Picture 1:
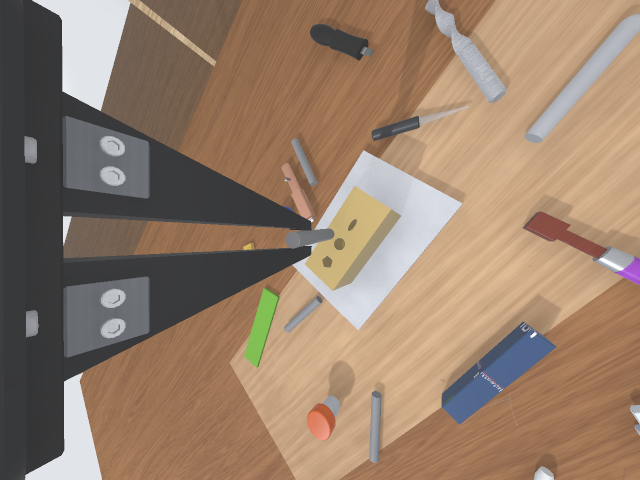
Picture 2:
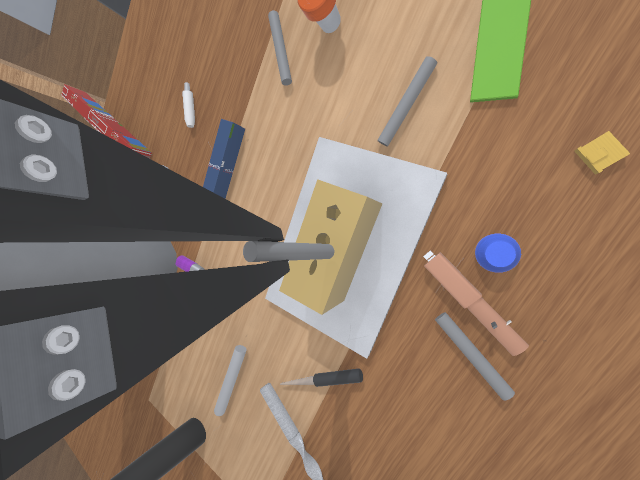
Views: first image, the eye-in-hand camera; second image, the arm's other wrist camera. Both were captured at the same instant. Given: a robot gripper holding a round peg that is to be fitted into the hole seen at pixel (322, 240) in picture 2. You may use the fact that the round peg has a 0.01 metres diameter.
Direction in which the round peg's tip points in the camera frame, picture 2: [0.57, 0.02, 0.82]

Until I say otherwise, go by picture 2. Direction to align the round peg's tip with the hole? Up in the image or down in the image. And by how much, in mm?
8 mm up

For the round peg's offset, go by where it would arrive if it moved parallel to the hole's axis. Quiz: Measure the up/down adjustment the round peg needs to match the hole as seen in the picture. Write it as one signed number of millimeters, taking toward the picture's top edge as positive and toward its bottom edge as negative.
+8 mm
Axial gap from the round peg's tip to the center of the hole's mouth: 9 mm
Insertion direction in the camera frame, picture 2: [0.42, -0.03, 0.91]

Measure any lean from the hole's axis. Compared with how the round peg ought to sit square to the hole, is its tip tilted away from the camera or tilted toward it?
Toward it

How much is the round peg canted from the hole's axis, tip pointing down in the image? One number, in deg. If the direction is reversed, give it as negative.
4.0

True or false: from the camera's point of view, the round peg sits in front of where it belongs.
True

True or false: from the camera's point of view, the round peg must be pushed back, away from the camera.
True
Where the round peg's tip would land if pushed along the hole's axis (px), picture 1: [333, 234]
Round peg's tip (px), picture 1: [328, 234]
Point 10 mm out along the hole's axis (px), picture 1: [334, 244]
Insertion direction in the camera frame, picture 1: [0.50, 0.02, 0.87]
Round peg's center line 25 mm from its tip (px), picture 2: [305, 251]
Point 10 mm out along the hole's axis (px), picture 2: [316, 240]
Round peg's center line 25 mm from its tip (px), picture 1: [318, 235]
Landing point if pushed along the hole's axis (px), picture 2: [333, 250]
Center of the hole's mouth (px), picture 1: [339, 244]
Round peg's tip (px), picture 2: [328, 251]
